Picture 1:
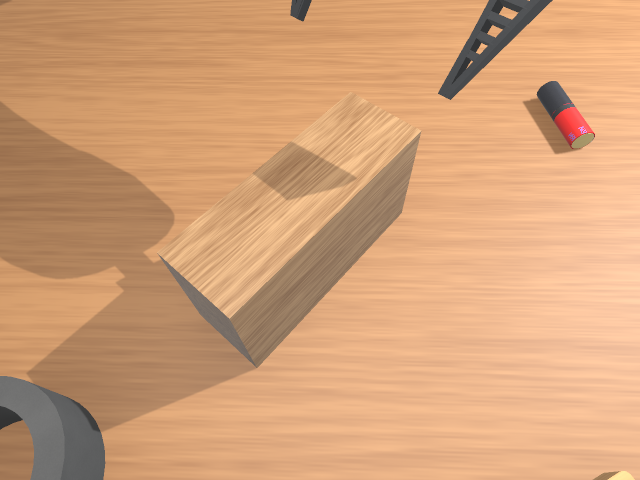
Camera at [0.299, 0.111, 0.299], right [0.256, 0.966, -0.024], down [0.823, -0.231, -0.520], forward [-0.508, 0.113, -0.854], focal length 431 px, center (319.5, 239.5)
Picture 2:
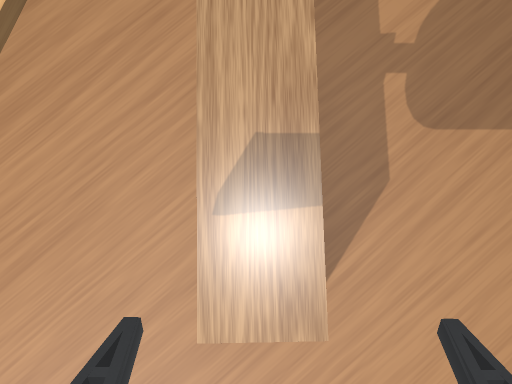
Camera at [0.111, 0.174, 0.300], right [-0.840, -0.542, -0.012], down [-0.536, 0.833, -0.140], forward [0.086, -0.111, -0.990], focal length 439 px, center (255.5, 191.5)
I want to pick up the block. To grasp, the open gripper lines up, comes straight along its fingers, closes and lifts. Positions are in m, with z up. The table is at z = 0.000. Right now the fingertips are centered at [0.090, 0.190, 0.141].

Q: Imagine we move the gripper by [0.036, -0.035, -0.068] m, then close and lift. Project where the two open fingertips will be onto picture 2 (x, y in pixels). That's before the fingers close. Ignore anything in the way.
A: [159, 206] and [359, 207]

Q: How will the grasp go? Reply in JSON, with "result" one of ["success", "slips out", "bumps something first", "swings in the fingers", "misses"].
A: {"result": "success"}

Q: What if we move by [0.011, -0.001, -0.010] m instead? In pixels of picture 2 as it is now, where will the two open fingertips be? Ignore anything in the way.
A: [126, 301] and [403, 302]

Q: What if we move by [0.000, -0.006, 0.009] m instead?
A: [145, 311] and [459, 313]

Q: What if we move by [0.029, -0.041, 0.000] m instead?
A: [141, 183] and [424, 183]

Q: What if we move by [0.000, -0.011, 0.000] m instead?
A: [159, 298] and [453, 299]

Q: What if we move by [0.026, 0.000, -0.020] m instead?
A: [103, 280] and [361, 281]

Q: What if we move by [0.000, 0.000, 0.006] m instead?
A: [137, 326] and [446, 328]

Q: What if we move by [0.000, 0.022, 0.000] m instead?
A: [104, 378] and [405, 380]
